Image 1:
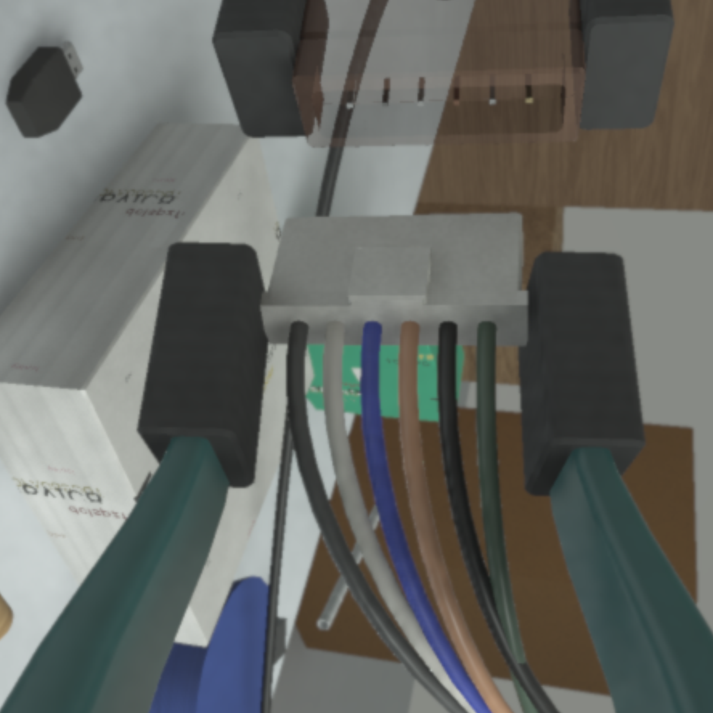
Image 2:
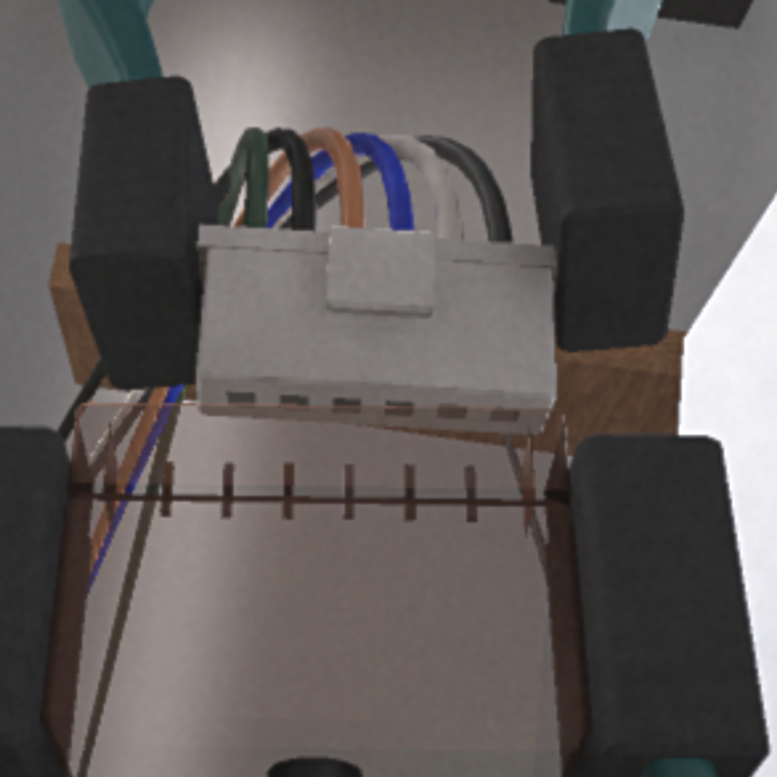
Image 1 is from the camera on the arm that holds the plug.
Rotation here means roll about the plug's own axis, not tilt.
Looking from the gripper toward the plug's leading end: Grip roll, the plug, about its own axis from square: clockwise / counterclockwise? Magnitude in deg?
8° counterclockwise
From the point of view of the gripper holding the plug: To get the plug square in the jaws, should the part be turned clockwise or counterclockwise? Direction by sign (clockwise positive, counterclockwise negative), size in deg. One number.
8
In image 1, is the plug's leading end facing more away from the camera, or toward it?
away
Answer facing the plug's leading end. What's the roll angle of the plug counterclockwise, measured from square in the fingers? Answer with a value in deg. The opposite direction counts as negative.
-8
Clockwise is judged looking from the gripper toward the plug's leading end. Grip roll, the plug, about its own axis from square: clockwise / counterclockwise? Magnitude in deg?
8° counterclockwise
